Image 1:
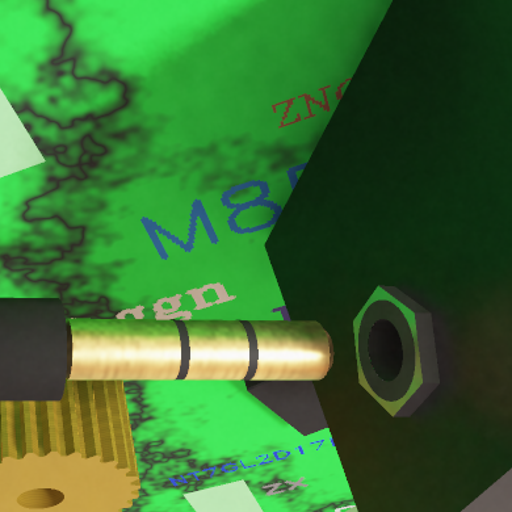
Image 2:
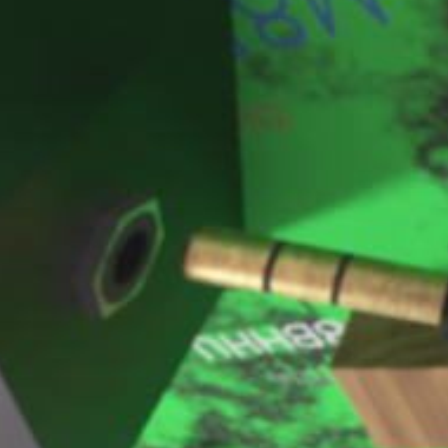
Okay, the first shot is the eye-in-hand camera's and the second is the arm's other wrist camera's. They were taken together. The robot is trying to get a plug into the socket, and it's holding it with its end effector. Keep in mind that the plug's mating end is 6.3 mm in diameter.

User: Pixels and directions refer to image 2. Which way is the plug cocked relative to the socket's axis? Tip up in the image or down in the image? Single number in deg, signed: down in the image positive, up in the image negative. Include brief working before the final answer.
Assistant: Tip at [191, 250]
20 mm back along its center line: [369, 283]
If it were straight, that would be at [368, 286]
The difference has a component of 2.6 px up in the image
At about 8.63 px/mm, that's 2.6 / 8.63 = 0.3 mm
Its back end leans asin(0.3 / 20) = 1° that way, so its tip points down in the image
Final answer: 1
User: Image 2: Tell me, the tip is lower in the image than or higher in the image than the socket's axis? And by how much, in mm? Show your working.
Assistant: Tip at [191, 250], socket at [130, 256]
Gap along the axis ≈ 6.0 mm
Pushed straight in, it lands at [134, 238]
Its miss has a component of 19.0 px up in the image
Scale that way ≈ 9.33 px/mm
Offset = 19.0 / 9.33 = 2.0 mm
Final answer: 2.0 mm higher
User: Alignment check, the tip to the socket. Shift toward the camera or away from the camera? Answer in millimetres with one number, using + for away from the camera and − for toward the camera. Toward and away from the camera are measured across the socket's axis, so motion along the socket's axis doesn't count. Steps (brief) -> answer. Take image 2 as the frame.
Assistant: Image 2: tip at [191, 250], socket at [130, 256]
Image 1: tip at [323, 350], socket at [385, 349]
Let g be the gap along the axis, d the offset away from image 2's camera, and s the offset downward in image 2
s ≈ -2.0 mm
In image 2 it looks 5.2 mm out along the axis: 0.93 g + 0.37 d = 5.2
In image 1 it looks 0.2 mm across the axis (down is positive): -0.92 d + 0.4 s = 0.2
Solving: g = 6.0 mm, d = -1.1 mm
Final answer: 1.1
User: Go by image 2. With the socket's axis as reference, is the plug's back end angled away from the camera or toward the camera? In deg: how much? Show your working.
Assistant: If it were straight, the plug would be seen about 72° from end-on
It's seen about 70° from end-on
Its back end leans 72 - 70 = 2° toward the camera, so its tip points away from the camera
Final answer: 2° toward
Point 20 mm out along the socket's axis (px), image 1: [211, 346]
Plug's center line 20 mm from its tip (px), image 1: [149, 349]
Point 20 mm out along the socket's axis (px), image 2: [313, 293]
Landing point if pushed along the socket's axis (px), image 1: [373, 351]
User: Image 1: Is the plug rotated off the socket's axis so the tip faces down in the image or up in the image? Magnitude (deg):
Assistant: 1° up
